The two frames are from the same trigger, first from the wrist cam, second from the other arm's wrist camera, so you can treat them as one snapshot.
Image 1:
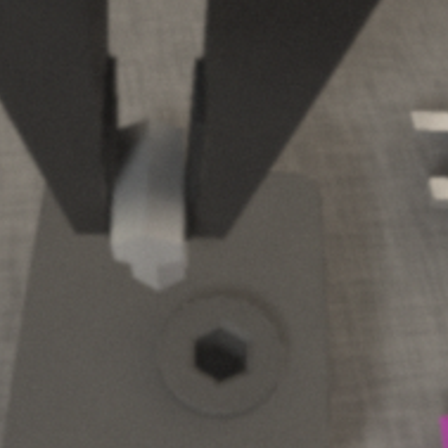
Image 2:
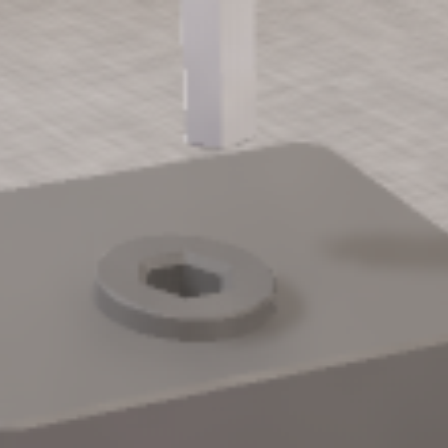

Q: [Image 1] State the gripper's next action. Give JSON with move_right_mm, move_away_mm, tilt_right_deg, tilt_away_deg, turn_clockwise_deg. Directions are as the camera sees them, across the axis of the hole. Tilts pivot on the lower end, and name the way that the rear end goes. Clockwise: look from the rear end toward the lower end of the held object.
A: {"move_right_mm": 12.0, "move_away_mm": -8.6, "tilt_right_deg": 3, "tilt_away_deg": 9, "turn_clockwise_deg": 2}
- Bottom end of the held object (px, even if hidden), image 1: (160, 264)
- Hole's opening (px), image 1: (221, 351)
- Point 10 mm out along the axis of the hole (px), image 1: (228, 326)
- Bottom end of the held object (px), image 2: (220, 135)
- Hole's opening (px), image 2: (186, 273)
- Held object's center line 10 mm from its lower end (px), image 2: (218, 51)
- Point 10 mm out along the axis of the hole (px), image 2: (197, 191)
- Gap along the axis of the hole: 10.7 mm
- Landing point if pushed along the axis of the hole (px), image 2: (208, 222)
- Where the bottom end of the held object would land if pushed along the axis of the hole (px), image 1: (158, 295)
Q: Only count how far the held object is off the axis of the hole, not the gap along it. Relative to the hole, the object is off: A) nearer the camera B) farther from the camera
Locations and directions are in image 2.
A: B
